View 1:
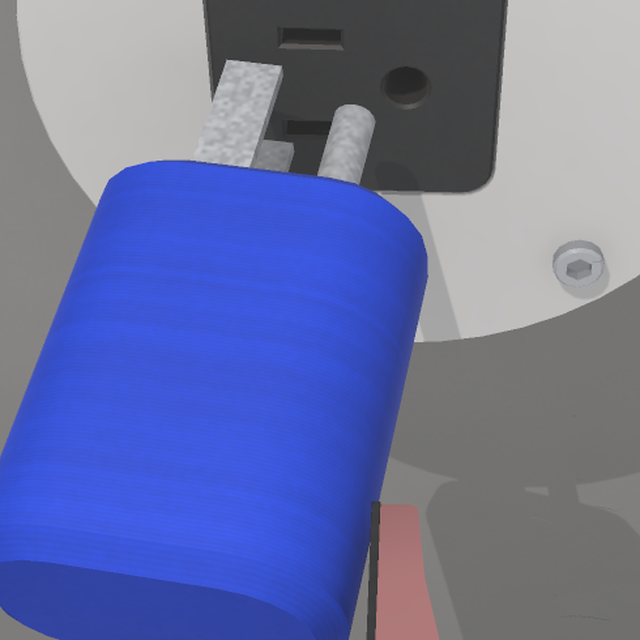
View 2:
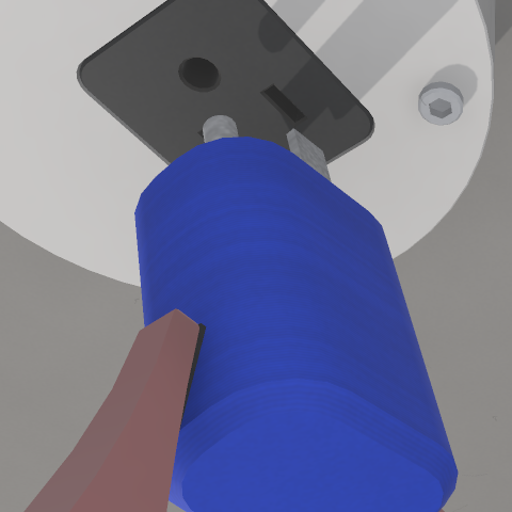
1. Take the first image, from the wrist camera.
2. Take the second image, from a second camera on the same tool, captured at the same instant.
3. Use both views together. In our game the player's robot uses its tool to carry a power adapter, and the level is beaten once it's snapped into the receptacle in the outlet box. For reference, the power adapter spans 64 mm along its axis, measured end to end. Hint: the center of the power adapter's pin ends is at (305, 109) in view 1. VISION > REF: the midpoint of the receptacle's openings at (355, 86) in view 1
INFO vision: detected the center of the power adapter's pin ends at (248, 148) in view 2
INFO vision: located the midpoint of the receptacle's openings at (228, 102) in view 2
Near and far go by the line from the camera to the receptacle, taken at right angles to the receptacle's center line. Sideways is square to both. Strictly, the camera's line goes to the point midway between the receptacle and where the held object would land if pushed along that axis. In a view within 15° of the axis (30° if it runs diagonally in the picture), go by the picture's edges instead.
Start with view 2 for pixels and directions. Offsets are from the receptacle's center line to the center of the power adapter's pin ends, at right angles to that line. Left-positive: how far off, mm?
-5 mm

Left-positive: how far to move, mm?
5 mm

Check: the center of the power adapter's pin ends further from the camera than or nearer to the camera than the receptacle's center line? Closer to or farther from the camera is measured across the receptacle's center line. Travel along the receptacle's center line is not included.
Further

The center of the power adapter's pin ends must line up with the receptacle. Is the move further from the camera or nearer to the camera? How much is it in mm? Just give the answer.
Nearer, 3 mm

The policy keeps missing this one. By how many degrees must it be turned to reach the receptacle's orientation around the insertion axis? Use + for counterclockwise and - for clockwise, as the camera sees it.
-2°

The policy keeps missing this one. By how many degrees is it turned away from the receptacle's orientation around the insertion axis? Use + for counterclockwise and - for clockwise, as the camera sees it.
2°

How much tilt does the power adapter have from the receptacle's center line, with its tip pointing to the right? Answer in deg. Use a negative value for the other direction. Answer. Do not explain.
-15

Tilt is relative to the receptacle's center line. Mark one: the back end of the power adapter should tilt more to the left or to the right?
left
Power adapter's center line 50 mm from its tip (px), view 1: (191, 489)
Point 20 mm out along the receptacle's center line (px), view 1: (349, 191)
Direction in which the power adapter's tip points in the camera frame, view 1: [0.17, -0.82, 0.54]
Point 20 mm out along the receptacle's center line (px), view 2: (203, 188)
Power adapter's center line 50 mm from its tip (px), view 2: (300, 402)
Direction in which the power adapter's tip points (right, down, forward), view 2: [-0.27, -0.68, 0.68]
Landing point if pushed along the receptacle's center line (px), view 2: (254, 127)
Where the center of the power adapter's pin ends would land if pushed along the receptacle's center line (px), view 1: (308, 84)

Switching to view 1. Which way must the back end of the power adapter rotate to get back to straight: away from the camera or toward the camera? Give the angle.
Toward the camera, 13°

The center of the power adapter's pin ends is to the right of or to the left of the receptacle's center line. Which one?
Left
